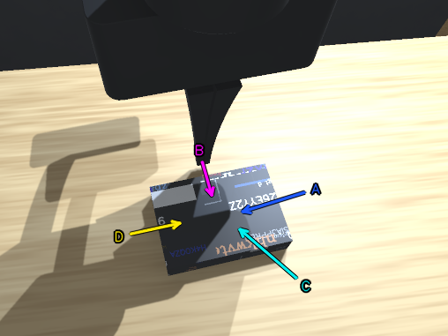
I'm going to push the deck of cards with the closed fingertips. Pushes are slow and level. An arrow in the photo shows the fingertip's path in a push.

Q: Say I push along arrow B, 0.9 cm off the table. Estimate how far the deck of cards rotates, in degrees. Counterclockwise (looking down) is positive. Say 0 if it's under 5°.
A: 0
